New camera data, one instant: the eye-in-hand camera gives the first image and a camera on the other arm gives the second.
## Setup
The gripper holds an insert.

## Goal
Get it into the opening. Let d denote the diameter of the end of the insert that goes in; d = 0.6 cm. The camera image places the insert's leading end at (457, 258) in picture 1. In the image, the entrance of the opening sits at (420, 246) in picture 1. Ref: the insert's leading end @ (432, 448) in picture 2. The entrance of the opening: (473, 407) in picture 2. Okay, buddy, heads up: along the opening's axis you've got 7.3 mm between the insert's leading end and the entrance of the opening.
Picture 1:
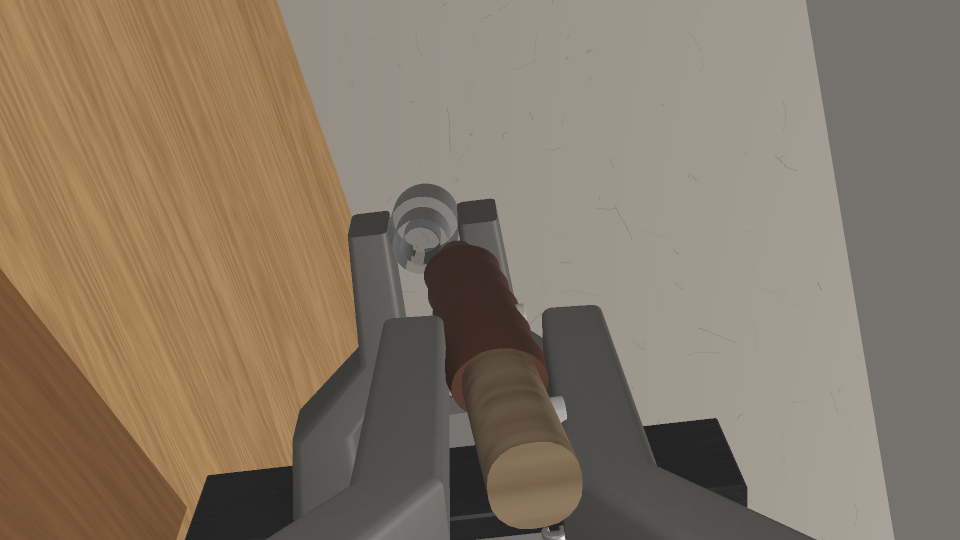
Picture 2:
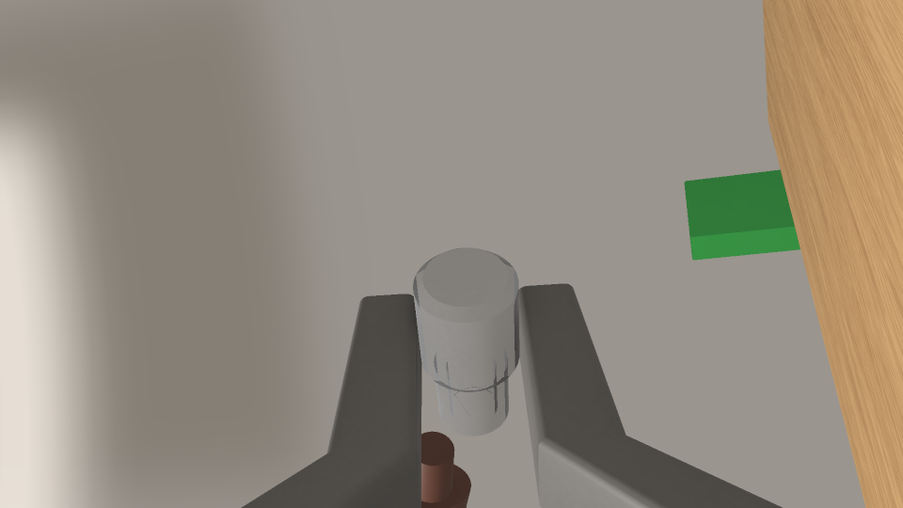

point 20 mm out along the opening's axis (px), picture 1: (414, 280)
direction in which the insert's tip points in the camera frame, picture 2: [0.04, -0.75, -0.66]
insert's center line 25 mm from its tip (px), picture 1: (473, 306)
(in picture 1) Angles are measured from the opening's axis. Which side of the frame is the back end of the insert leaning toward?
Right
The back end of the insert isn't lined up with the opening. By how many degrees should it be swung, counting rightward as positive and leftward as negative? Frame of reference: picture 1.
-6°
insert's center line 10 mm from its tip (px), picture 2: (430, 490)
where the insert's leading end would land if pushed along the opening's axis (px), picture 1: (457, 246)
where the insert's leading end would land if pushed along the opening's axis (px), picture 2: (428, 414)
